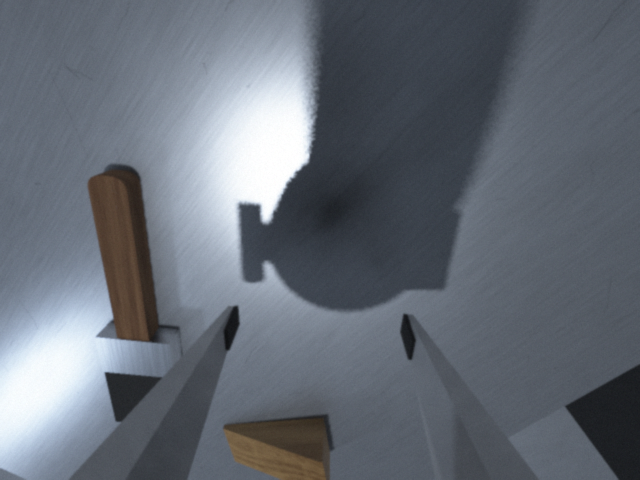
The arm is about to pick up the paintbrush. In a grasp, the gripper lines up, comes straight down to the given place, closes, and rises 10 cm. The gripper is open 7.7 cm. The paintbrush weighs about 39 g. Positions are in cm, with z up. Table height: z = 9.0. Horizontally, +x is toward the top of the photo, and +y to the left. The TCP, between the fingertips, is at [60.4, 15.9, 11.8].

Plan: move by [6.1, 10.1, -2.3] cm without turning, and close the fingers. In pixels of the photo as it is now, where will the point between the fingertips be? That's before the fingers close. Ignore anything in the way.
[106, 178]

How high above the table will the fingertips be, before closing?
0.5 cm

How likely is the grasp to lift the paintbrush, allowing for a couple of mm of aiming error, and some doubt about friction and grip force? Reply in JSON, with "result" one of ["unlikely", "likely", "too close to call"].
{"result": "likely"}
